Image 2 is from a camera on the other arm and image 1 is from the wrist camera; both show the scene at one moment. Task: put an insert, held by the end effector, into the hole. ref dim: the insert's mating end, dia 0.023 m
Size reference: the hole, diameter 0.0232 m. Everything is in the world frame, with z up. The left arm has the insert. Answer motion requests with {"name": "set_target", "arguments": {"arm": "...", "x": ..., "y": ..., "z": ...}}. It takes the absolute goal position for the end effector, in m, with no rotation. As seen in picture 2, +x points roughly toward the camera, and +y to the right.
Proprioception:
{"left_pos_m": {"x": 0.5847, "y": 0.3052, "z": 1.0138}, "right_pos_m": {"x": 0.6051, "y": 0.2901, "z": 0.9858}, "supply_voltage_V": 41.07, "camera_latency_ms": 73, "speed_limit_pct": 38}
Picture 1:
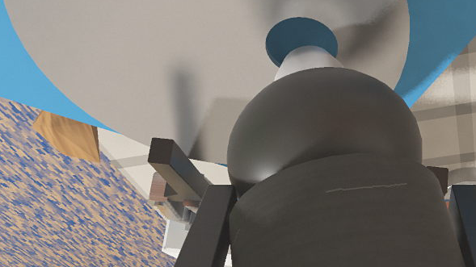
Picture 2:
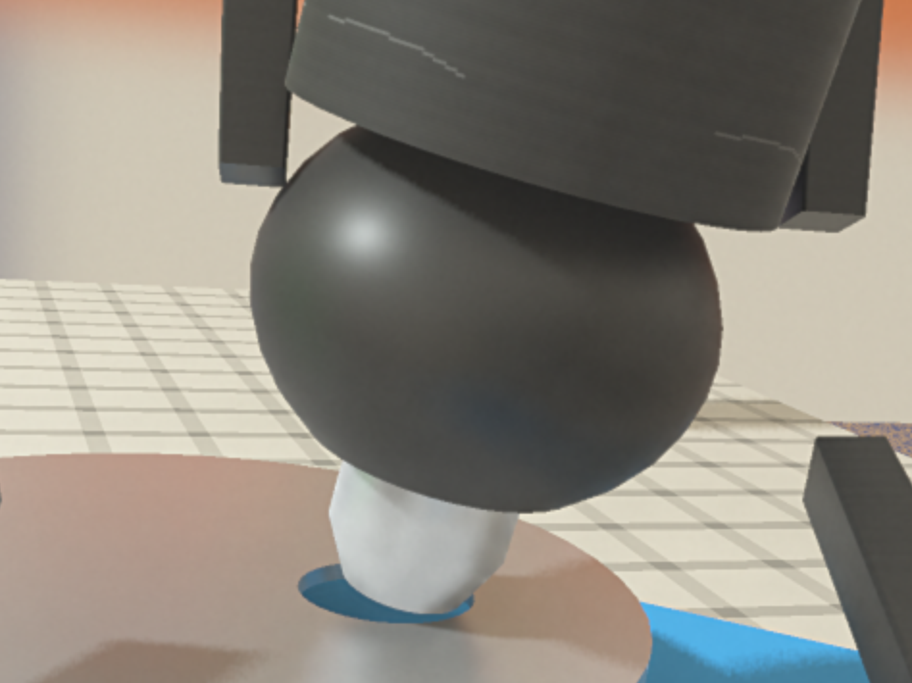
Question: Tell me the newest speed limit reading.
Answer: 38%

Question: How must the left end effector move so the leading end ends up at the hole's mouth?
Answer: {"name": "set_target", "arguments": {"arm": "left", "x": 0.5804, "y": 0.3036, "z": 1.0111}}
